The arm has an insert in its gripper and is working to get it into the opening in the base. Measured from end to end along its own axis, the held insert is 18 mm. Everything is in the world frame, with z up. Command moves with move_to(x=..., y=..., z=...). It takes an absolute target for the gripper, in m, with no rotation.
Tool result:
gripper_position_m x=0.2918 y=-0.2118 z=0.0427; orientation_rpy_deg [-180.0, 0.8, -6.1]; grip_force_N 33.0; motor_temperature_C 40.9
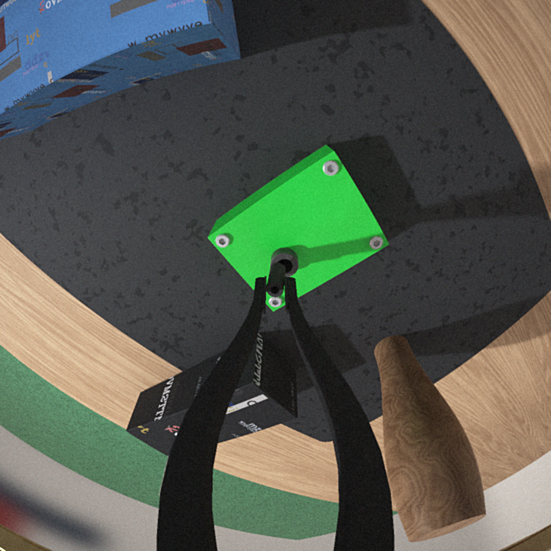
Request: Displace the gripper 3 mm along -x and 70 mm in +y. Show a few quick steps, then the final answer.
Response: Now at x=0.2918 y=-0.2118 z=0.0427
Move by x=-0.0030 y=0.0700 z=0.0000
x: 0.2918 - 0.0030 = 0.2888
y: -0.2118 + 0.0700 = -0.1418
z: 0.0427 + 0.0000 = 0.0427
Answer: move_to(x=0.2888, y=-0.1418, z=0.0427)
